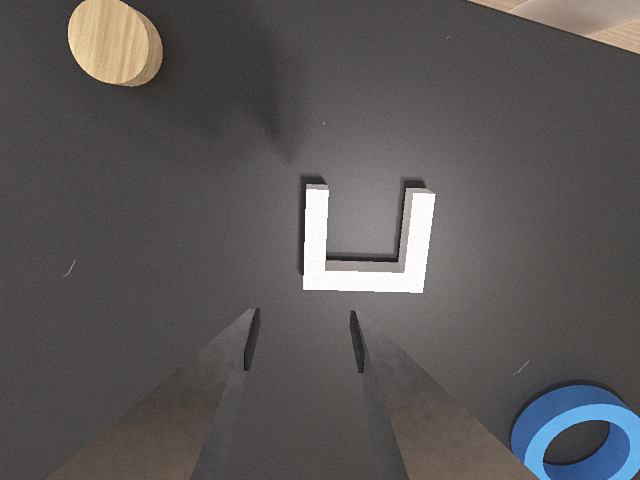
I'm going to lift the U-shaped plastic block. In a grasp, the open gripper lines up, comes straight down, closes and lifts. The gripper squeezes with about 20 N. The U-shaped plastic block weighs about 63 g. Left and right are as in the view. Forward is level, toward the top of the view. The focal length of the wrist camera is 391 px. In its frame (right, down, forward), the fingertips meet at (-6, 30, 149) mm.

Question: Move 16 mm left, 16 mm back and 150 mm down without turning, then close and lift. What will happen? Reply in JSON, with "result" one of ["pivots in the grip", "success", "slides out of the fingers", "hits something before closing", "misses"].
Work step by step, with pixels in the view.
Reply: Open fingertips: (264, 239) and (309, 240)
Their height above the table: 5 mm
Way in: a finger hits the U-shaped plastic block at (311, 243).
Answer: {"result": "hits something before closing"}
